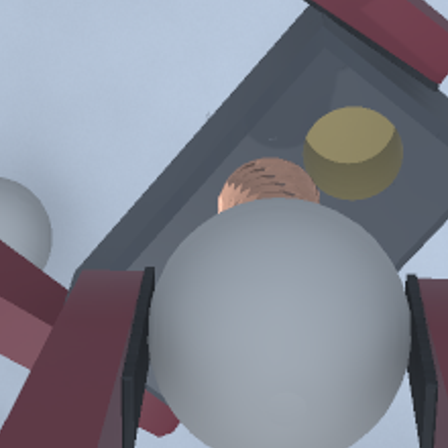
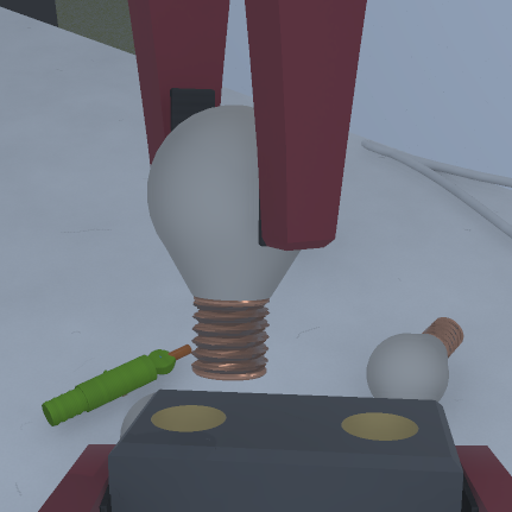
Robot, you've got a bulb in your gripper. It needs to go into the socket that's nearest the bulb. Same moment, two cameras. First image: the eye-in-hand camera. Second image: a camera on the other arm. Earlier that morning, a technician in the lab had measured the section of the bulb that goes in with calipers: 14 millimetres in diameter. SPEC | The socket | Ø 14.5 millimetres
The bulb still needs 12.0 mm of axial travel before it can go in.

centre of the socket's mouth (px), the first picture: [353, 154]
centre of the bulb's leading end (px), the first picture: [269, 200]
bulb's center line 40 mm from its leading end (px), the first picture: [283, 372]
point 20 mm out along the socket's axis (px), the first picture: [360, 211]
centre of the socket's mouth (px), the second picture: [188, 417]
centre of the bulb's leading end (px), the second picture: [229, 372]
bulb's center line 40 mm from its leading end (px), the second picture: [235, 145]
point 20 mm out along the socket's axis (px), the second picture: [187, 317]
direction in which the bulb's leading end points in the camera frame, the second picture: [-0.03, 0.99, 0.15]
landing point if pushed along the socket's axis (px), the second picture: [229, 435]
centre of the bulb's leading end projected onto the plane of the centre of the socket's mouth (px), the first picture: [270, 167]

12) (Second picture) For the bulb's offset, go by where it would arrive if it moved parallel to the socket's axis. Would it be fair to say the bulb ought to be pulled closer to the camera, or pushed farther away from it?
pushed

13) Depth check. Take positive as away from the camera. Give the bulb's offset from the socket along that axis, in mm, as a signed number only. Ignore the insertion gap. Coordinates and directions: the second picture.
-9.4

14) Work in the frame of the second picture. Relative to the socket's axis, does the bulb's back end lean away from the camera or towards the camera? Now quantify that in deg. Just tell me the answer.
away, 4°

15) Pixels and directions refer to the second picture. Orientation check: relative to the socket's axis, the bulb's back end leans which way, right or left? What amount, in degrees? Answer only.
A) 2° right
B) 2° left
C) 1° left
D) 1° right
A

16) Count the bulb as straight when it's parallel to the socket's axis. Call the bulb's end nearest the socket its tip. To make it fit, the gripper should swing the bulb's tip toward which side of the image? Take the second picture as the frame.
Right

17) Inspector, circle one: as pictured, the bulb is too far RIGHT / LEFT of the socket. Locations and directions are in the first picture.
Left

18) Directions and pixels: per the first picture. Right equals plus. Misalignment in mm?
-12.0 mm

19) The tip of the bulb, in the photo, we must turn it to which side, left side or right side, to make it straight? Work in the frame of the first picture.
right
